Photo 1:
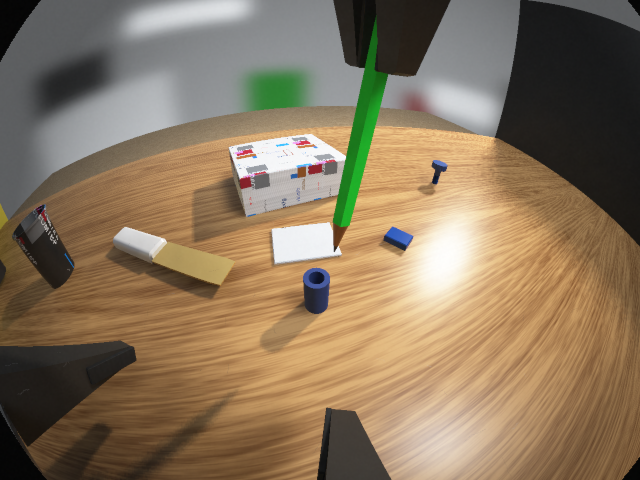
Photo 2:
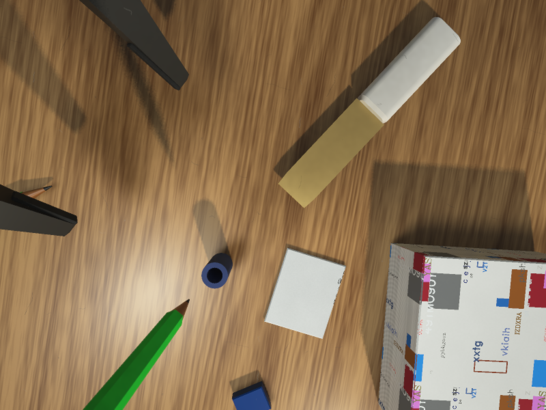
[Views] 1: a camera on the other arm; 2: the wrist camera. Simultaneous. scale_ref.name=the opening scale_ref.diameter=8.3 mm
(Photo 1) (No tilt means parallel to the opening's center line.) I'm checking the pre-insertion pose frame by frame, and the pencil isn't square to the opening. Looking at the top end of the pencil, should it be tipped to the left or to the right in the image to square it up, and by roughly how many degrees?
To the left, about 6°
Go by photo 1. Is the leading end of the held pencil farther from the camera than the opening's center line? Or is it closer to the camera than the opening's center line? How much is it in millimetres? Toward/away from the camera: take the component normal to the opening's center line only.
4.2 mm closer
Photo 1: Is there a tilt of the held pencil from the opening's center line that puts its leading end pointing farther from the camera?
yes
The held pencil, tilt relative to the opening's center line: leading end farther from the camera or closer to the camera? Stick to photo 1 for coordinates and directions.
farther
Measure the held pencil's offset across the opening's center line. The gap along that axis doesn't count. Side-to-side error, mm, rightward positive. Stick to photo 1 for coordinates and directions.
7.6 mm
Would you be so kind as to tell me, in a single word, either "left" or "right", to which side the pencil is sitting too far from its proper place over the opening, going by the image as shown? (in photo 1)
right
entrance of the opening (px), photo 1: [316, 277]
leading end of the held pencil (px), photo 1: [334, 251]
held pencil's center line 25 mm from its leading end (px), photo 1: [345, 203]
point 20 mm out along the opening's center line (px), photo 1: [316, 249]
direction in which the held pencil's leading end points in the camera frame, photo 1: [-0.16, 0.73, 0.67]
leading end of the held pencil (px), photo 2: [189, 299]
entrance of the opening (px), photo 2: [214, 275]
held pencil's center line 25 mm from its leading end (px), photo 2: [165, 329]
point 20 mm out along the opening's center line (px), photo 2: [207, 287]
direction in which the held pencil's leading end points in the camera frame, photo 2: [0.06, -0.10, 0.99]
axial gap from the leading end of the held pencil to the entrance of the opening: 23.2 mm
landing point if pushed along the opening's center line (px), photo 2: [200, 283]
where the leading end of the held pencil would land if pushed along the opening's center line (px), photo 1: [331, 284]
